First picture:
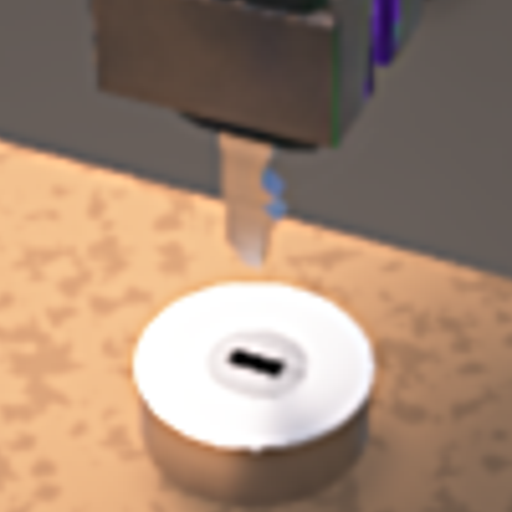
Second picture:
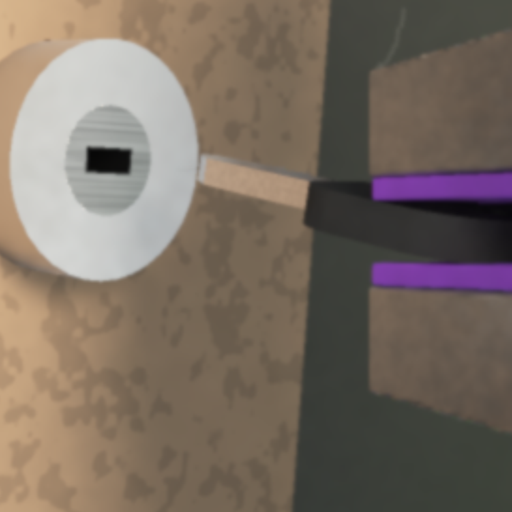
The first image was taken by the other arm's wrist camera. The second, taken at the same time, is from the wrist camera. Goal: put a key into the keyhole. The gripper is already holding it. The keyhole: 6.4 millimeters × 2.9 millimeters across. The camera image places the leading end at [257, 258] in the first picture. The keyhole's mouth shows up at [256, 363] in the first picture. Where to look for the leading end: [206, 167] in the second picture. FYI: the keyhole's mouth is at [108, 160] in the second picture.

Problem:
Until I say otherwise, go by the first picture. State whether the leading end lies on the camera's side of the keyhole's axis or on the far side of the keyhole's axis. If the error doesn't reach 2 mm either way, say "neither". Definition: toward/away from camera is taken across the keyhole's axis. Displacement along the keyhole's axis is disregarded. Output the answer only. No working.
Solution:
neither

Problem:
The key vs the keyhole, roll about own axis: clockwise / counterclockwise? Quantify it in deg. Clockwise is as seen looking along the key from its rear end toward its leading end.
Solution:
Counterclockwise, 1°

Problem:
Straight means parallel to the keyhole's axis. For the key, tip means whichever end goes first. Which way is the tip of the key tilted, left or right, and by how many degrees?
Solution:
Right, 2 degrees

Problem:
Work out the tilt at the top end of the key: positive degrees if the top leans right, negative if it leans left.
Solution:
-2°

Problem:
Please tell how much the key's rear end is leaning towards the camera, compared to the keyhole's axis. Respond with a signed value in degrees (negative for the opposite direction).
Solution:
6

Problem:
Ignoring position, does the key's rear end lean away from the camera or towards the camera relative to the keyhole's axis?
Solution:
Towards
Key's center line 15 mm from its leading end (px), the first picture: [254, 157]
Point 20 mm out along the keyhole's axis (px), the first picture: [258, 225]
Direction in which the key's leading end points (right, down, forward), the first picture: [-0.04, 0.63, 0.78]
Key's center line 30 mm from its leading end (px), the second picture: [454, 224]
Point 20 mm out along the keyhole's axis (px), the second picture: [240, 170]
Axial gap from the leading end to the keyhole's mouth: 1.53 cm
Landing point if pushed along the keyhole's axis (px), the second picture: [108, 160]
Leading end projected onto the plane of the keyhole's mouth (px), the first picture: [255, 362]
